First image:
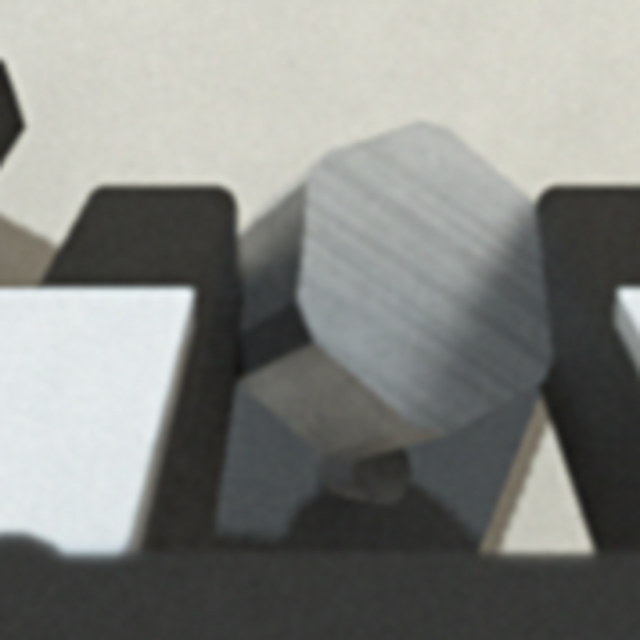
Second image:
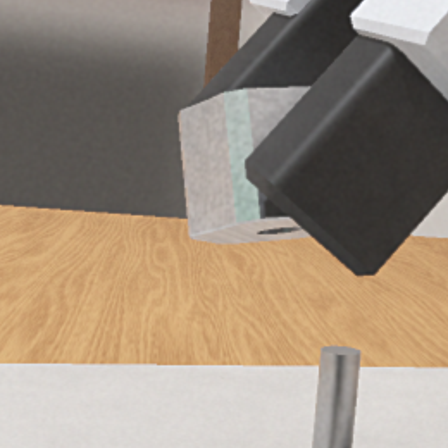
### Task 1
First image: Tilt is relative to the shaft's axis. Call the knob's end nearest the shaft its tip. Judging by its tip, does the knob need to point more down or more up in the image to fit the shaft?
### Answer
up

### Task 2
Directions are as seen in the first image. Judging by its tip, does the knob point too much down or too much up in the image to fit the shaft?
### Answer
down

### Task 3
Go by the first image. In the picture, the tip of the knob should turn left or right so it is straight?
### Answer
right

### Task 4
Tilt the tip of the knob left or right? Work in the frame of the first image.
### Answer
Right

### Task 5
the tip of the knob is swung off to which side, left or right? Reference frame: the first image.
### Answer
left

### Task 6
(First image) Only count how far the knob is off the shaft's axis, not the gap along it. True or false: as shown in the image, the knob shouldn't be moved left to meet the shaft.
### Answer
True

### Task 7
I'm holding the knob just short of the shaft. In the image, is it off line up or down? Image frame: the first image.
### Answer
up

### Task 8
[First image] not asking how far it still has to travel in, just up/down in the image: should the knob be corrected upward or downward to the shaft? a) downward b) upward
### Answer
a

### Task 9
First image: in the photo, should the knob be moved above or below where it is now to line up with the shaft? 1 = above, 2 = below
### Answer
2
